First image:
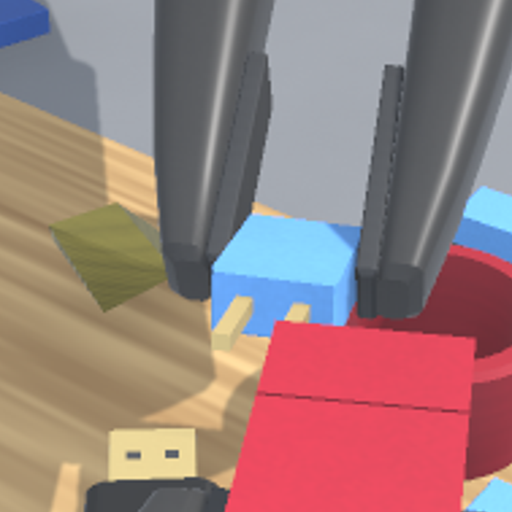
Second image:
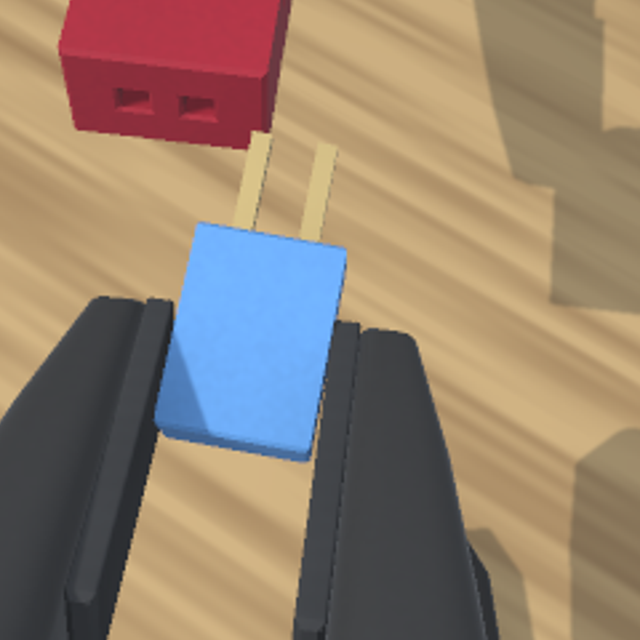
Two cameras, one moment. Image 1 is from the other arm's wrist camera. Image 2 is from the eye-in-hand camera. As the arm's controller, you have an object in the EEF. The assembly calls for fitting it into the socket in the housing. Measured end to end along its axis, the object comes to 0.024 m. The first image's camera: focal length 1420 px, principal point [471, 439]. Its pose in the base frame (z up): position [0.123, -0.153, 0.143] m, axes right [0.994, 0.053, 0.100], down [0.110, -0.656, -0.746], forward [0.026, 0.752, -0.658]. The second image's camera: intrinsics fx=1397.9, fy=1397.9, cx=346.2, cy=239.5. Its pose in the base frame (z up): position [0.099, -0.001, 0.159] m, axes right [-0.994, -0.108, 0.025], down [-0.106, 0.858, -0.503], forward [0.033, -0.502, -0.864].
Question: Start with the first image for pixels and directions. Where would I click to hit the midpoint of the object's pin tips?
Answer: [251, 346]
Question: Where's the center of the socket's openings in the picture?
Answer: [374, 378]
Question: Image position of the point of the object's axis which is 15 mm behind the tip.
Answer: [289, 281]
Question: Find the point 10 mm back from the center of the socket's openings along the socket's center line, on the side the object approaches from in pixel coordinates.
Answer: [386, 307]
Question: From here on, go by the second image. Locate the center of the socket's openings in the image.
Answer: [165, 105]
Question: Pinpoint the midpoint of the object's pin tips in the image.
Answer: [295, 141]
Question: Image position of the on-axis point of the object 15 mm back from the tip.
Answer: [256, 329]
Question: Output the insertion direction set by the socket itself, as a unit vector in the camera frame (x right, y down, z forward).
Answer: [0.11, -0.86, 0.50]
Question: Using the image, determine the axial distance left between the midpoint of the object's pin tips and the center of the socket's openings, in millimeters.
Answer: 2
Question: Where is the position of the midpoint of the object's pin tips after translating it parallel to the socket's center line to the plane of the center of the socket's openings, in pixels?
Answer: [299, 117]
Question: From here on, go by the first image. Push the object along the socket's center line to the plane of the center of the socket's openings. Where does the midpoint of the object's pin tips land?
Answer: [246, 362]
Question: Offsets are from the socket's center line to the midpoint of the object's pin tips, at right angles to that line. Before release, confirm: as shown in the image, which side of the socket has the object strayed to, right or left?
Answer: Left
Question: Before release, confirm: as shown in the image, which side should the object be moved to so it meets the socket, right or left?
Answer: Right
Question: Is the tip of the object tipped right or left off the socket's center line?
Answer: left
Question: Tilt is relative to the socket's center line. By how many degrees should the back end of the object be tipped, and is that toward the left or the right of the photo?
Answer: 6°, toward the left.
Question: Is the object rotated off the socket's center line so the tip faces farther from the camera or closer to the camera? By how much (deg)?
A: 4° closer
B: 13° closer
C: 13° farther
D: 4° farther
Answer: B
